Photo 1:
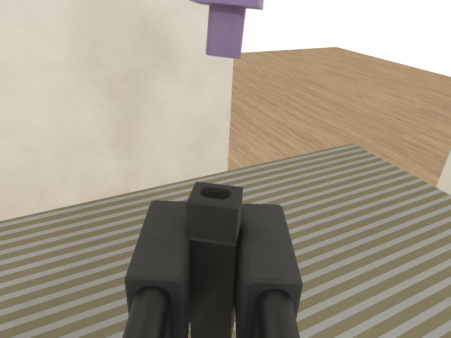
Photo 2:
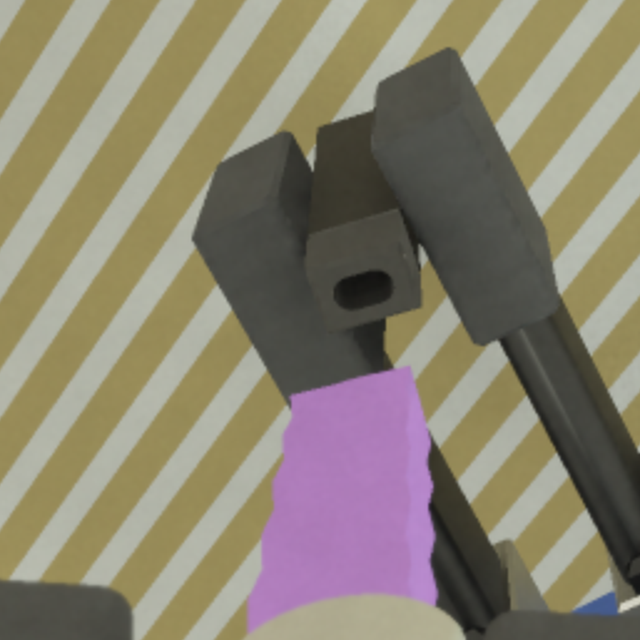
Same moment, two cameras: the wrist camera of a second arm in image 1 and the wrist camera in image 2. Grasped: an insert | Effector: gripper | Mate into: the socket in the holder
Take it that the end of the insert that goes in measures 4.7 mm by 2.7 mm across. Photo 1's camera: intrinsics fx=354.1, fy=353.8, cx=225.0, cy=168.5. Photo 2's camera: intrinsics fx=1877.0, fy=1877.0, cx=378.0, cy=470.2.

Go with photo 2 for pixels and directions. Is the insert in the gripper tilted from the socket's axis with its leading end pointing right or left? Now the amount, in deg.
1° right

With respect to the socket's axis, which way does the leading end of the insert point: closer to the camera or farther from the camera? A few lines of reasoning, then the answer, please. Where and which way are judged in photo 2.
If it were straight, the insert would be seen about 27° from end-on
It's seen about 16° from end-on
Its rear end leans 27 - 16 = 11° closer to the camera, so its leading end points farther from the camera
Answer: Farther

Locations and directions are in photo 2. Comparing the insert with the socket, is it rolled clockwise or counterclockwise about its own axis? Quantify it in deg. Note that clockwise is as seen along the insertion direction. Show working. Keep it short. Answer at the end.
Across its leading end, its midline runs from (331, 402) to (394, 386)
Matched to the socket, that would run from (331, 403) to (394, 385)
So it's rolled about 2° clockwise
Answer: 2° clockwise

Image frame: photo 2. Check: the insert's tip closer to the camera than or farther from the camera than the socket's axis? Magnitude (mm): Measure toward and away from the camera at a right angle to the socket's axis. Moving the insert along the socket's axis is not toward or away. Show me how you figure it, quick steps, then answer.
Photo 2: leading end at (363, 394), socket at (363, 290)
Photo 1: leading end at (223, 56), socket at (215, 193)
Let g be the gap along the axis, d the offset away from photo 2's camera, and s the offset to the right in photo 2
s ≈ 0.1 mm
In photo 2 it looks 7.3 mm out along the axis: 0.4 g + 0.92 d = 7.3
In photo 1 it looks 17.8 mm out along the axis: 0.82 g - 0.5 d - 0.28 s = 17.8
Solving: g = 21.0 mm, d = -1.2 mm
Answer: 1.2 mm closer

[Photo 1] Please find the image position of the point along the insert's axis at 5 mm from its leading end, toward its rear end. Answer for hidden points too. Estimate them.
(227, 15)

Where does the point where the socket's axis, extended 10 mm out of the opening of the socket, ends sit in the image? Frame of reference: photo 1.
(216, 136)

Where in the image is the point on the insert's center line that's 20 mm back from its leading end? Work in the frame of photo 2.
(355, 486)

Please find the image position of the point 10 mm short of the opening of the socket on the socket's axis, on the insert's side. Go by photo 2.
(362, 342)

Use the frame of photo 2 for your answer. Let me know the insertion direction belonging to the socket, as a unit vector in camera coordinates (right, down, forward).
[0.00, -0.48, 0.88]

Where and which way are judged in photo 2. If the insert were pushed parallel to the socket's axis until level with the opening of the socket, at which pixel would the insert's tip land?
(365, 277)

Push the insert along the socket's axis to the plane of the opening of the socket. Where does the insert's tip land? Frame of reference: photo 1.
(219, 189)

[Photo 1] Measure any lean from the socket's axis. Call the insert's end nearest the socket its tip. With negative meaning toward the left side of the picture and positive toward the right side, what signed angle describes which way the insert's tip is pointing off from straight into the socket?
-4°

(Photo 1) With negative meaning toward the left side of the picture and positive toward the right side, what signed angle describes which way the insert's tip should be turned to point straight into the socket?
+4°
